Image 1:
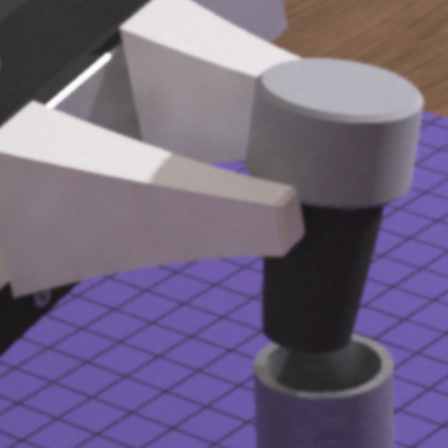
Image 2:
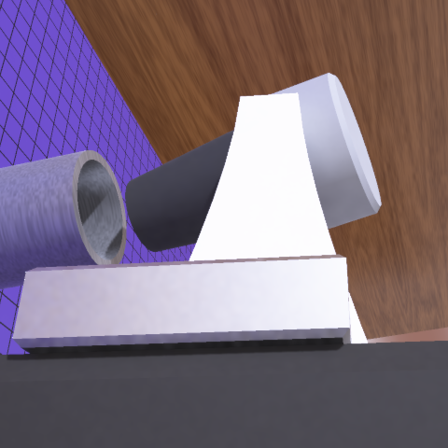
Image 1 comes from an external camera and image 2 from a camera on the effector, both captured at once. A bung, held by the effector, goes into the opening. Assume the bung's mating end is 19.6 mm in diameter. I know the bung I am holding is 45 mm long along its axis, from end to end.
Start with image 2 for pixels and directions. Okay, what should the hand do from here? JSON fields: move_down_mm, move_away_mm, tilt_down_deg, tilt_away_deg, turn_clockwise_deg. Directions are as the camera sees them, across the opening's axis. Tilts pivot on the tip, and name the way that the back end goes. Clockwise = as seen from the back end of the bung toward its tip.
{"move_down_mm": -2.8, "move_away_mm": -2.8, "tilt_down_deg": 8, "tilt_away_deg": 3, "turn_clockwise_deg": 0}
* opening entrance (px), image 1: (323, 364)
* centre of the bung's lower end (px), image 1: (306, 333)
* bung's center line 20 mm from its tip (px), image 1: (321, 225)
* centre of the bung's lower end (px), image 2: (145, 215)
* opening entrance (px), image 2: (101, 209)
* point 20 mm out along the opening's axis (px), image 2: (198, 190)
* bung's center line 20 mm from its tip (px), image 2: (237, 183)
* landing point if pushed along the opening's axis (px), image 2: (109, 222)
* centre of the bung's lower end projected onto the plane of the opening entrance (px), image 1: (307, 372)

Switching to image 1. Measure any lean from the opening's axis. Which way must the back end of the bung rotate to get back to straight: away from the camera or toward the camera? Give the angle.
Toward the camera, 3°
